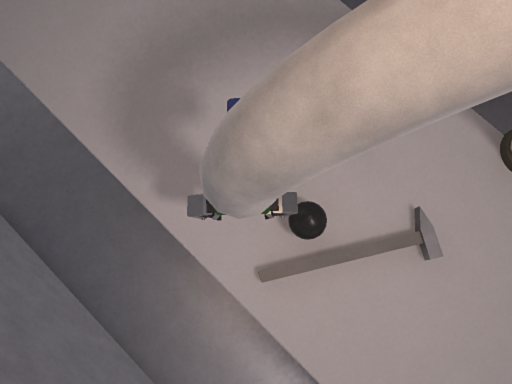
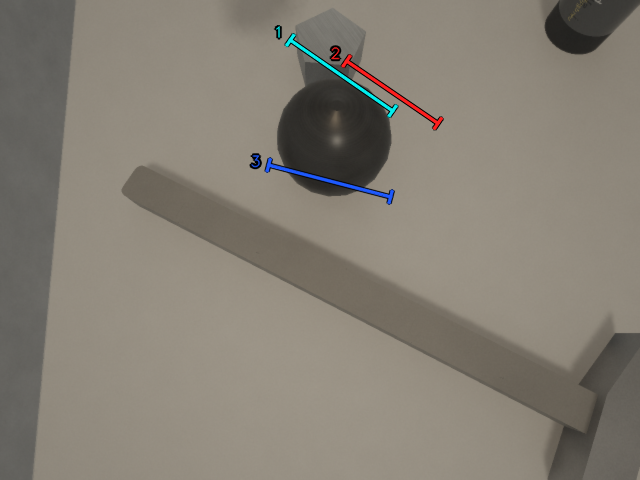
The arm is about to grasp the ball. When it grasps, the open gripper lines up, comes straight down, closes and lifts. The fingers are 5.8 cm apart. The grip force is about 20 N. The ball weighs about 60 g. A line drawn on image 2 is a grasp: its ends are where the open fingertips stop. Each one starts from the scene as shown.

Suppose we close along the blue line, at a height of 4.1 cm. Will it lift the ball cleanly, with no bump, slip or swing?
No.

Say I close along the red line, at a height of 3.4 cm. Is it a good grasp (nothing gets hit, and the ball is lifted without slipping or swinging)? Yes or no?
No
